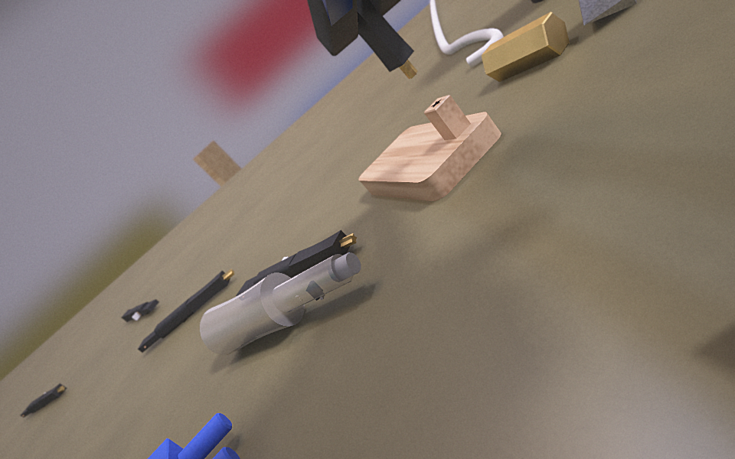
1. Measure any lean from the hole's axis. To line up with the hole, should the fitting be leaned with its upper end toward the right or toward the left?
Its upper end should be leaned toward the right.
